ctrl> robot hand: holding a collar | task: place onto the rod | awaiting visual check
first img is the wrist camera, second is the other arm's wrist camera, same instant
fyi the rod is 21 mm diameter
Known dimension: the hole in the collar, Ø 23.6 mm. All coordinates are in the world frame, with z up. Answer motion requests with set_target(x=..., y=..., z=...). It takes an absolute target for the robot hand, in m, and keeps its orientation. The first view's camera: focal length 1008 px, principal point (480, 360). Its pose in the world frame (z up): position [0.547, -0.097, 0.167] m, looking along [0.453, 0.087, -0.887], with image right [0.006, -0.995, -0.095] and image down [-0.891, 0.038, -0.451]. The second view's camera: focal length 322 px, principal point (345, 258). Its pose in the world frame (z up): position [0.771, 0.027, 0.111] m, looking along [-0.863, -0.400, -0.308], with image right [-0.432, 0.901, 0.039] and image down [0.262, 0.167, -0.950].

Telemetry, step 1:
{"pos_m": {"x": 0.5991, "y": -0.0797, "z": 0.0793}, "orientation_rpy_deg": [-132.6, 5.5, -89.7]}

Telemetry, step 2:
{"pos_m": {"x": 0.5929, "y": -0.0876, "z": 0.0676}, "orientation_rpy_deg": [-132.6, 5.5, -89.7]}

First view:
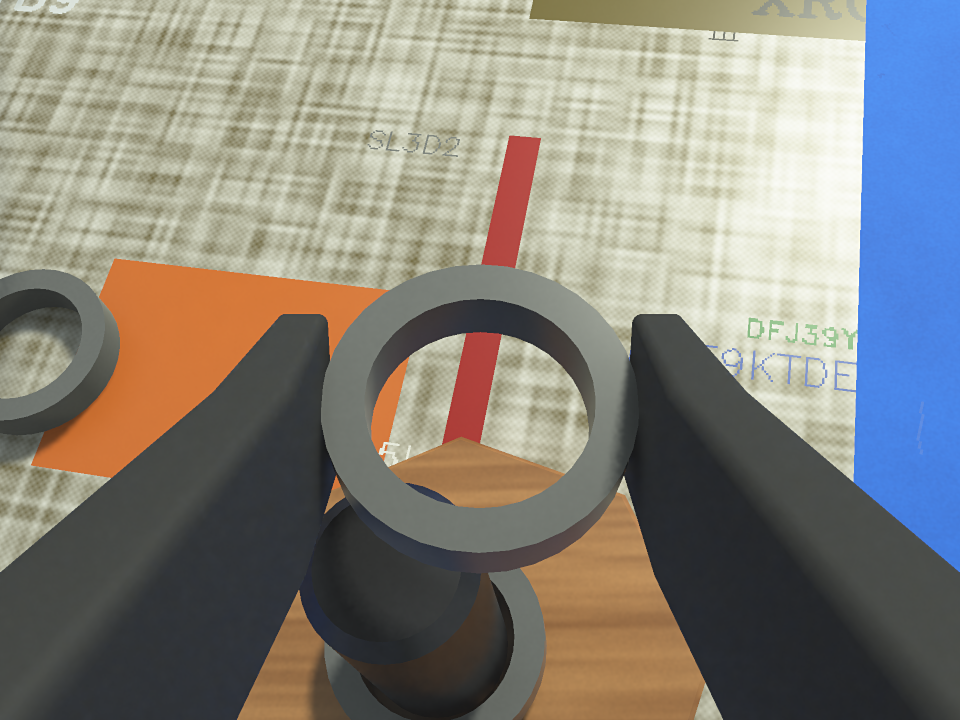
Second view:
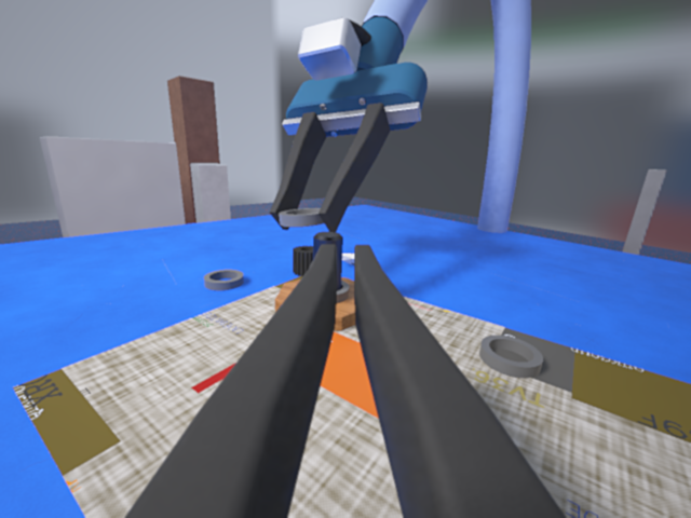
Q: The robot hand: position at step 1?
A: {"x": 0.5991, "y": -0.0797, "z": 0.0793}

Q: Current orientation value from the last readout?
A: [-132.6, 5.5, -89.7]
